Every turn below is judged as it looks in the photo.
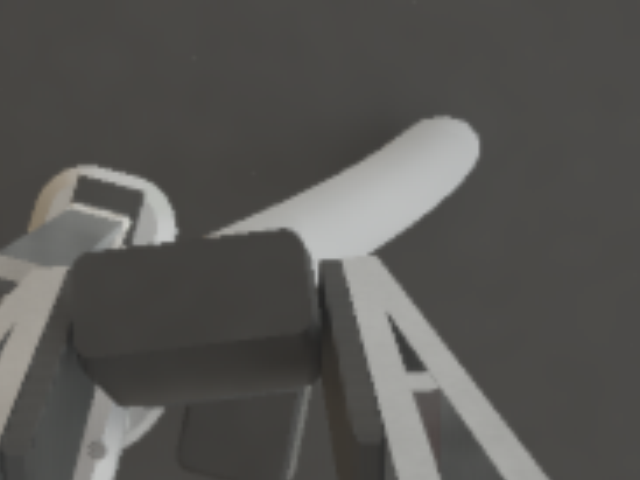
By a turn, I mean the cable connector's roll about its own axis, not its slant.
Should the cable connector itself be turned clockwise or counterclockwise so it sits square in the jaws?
Clockwise
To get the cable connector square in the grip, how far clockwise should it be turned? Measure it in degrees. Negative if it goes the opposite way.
4
